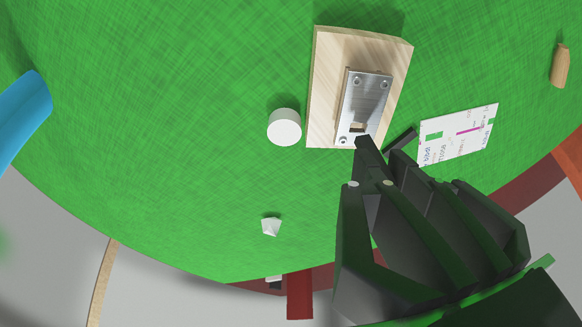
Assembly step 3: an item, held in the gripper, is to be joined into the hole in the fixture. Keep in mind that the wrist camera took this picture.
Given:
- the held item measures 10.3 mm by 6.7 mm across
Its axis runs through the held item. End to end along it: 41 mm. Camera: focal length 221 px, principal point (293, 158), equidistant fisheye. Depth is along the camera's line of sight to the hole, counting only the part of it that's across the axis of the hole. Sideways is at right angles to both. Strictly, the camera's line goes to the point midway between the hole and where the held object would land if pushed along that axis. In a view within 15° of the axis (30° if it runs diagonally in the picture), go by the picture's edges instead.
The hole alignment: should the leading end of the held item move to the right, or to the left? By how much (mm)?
Right, 0.4 mm

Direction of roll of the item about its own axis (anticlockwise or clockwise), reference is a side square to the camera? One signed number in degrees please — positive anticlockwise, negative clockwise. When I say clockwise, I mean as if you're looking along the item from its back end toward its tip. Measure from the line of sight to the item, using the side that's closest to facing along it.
-33

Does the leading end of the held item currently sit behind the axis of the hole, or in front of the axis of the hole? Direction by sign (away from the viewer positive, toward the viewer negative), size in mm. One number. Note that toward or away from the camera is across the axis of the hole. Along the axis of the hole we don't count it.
0.7

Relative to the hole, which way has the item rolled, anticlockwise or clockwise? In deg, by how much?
Anticlockwise, 2°
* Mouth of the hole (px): (358, 128)
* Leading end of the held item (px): (361, 138)
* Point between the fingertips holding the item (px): (376, 165)
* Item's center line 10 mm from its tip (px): (367, 149)
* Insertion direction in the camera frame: [0.00, -0.71, 0.70]
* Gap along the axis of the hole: 9.9 mm
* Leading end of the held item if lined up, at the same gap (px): (361, 137)
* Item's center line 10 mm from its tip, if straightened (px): (364, 148)
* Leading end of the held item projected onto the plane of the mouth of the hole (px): (358, 129)
